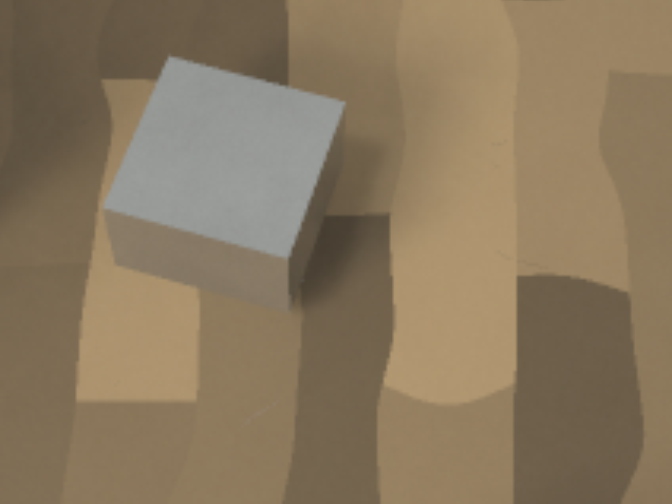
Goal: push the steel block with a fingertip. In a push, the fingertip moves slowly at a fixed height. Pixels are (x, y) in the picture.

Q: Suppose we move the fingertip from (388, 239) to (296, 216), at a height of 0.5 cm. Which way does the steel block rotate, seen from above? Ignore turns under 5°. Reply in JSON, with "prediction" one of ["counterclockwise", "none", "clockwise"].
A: {"prediction": "none"}
